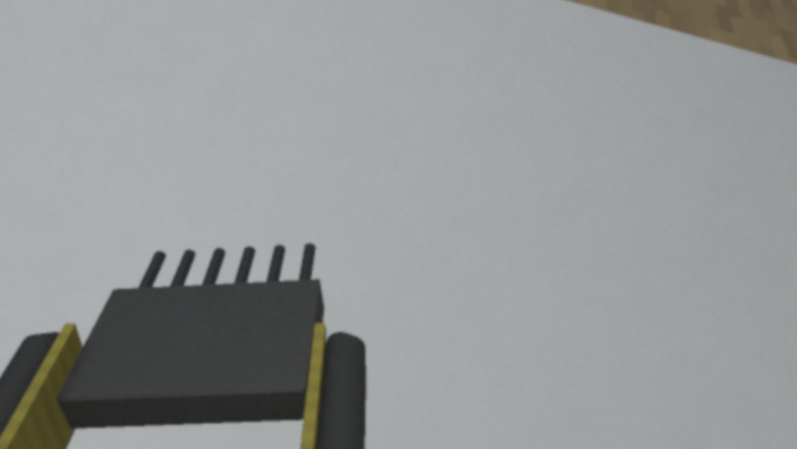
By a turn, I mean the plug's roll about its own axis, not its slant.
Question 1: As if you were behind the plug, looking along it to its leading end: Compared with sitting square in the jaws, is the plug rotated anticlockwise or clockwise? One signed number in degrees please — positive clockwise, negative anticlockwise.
-4
